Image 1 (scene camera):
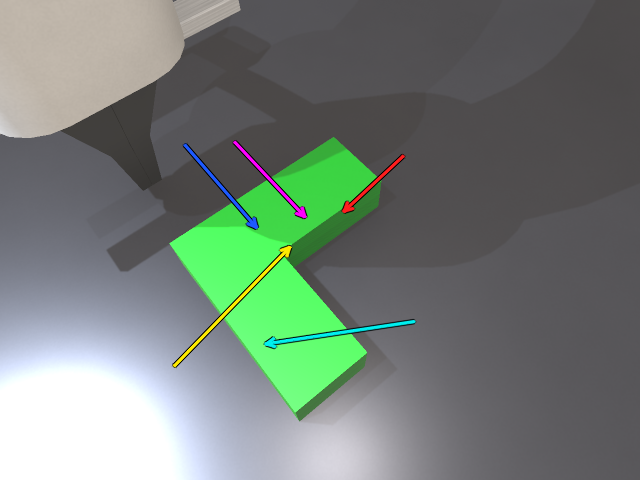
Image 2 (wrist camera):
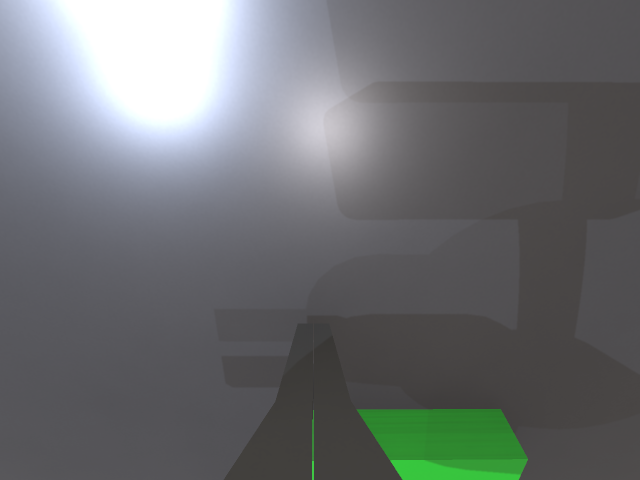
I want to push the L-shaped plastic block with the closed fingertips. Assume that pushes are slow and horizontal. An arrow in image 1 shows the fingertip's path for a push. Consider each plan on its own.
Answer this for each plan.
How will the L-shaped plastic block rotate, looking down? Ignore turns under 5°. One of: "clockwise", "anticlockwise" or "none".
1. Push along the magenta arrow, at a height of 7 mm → clockwise
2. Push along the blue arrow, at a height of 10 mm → none
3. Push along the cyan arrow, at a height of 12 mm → clockwise
